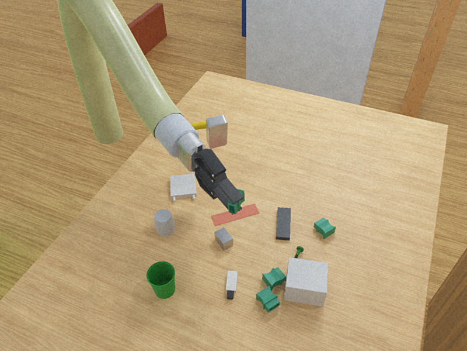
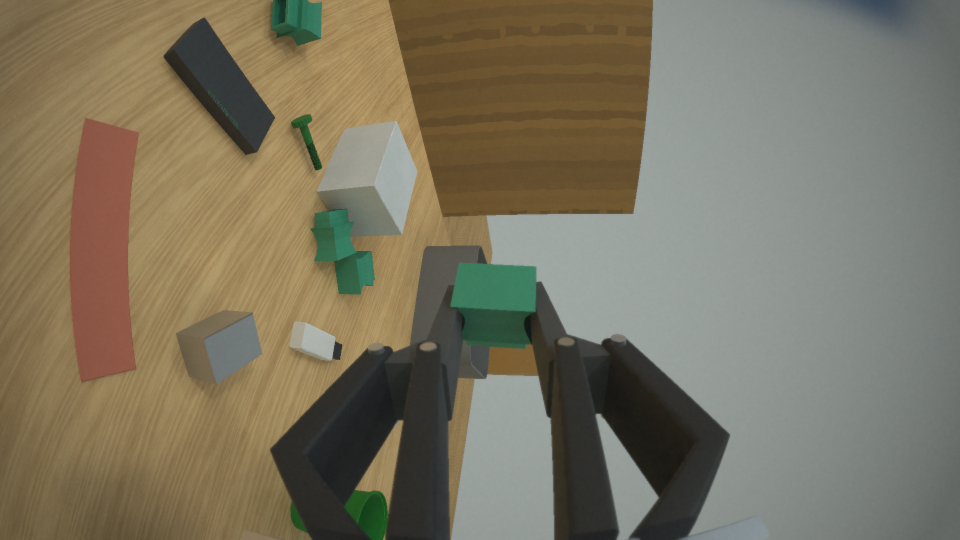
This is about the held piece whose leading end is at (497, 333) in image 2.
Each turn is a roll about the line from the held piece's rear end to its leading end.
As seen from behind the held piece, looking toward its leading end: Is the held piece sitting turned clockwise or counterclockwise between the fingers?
Clockwise
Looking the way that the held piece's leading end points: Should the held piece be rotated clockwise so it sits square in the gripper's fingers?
No
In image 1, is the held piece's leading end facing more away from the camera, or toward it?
Toward
